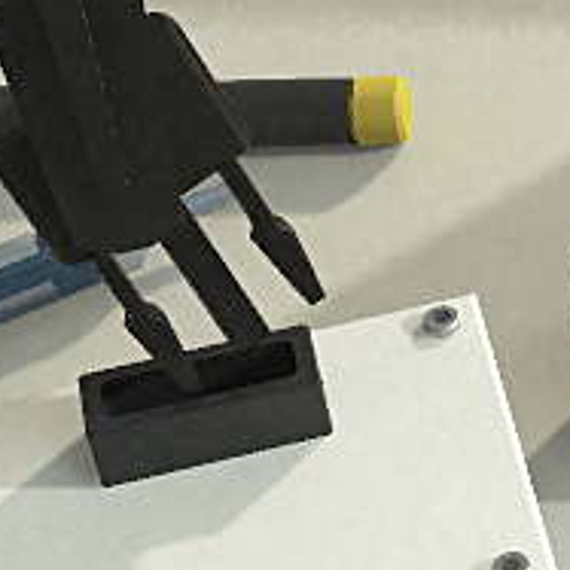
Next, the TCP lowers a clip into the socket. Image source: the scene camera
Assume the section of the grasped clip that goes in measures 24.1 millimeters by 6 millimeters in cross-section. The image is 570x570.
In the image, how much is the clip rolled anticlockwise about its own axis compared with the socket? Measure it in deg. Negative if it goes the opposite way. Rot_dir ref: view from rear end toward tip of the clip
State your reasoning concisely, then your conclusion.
Across its tip, its midline runs from [179, 386] to [319, 288]
Matched to the socket, that would run from [175, 375] to [324, 298]
So it's rolled about 17° anticlockwise
Answer: +17
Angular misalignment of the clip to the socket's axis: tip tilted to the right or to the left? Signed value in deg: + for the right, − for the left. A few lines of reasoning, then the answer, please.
Tip at [250, 336]
10 mm back along its center line: [210, 279]
If it were straight, that would be at [235, 280]
The difference has a component of 23.9 px to the left
At about 8.07 px/mm, that's 23.9 / 8.07 = 3.0 mm
Its rear end leans asin(3.0 / 10) = 17° that way, so its tip points to the right
Answer: +17
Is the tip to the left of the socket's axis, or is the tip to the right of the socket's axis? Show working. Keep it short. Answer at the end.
Tip at [250, 336], socket at [199, 378]
Gap along the axis ≈ 5.0 mm
Pushed straight in, it lands at [257, 364]
Its miss has a component of 59.7 px to the right
Scale that way ≈ 7.9 px/mm
Offset = 59.7 / 7.9 = 7.6 mm
Answer: Right
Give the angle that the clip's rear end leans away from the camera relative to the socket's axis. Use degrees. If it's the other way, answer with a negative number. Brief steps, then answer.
If it were straight, the clip would be seen about 47° from end-on
It's seen about 62° from end-on
Its rear end leans 62 - 47 = 15° further from the camera, so its tip points nearer to the camera
Answer: +15
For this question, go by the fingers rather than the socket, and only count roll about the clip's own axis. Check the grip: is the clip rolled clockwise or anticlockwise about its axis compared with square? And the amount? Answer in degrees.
Anticlockwise, 21 degrees
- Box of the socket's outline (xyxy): [98, 338, 299, 419]
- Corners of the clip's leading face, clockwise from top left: [172, 378], [311, 280], [327, 295], [187, 394]
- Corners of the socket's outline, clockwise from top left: [98, 382], [291, 338], [299, 374], [104, 419]
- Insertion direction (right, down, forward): [0.03, 0.73, 0.68]
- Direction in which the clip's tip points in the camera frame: [0.38, 0.75, 0.54]
